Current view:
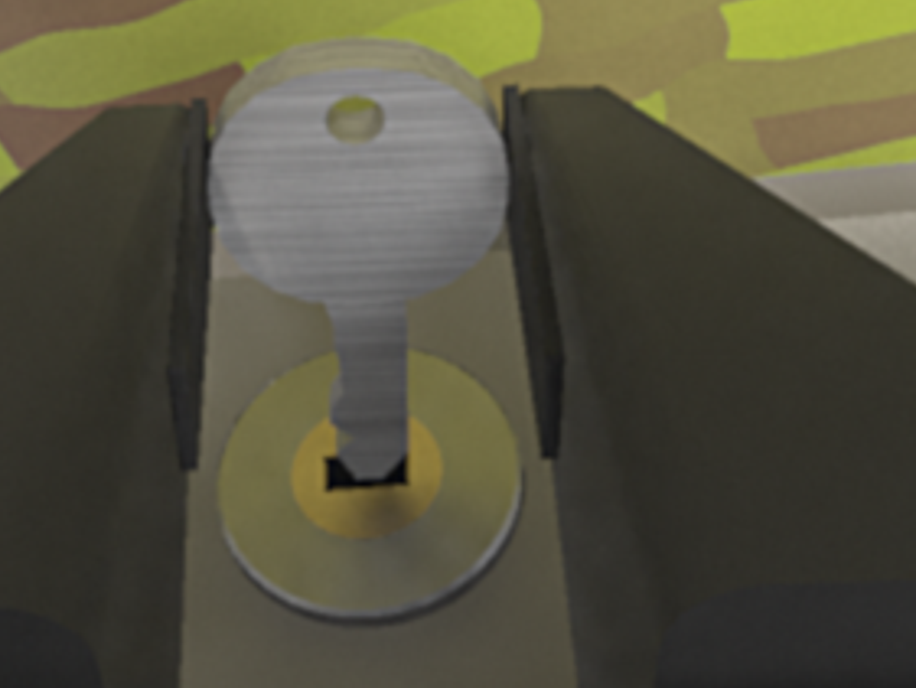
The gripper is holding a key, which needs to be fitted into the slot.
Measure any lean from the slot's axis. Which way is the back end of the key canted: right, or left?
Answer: It's canted right.
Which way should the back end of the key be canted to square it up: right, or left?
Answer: It should be canted left.
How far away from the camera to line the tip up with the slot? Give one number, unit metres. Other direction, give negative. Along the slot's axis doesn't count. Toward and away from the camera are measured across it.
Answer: +0.0014
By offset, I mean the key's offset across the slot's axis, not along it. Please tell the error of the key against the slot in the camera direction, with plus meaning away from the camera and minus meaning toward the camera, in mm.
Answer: -1.4 mm
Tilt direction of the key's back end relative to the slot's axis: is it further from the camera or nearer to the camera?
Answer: further
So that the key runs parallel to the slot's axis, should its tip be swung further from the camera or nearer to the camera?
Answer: further
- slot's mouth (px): (366, 471)
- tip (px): (368, 465)
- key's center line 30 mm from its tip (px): (357, 165)
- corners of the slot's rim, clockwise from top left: (323, 456), (408, 449), (410, 485), (324, 492)
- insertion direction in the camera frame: [0.17, 0.61, 0.77]
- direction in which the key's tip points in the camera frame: [0.06, 0.78, 0.62]
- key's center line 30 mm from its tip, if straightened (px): (312, 238)
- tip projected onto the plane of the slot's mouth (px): (373, 485)
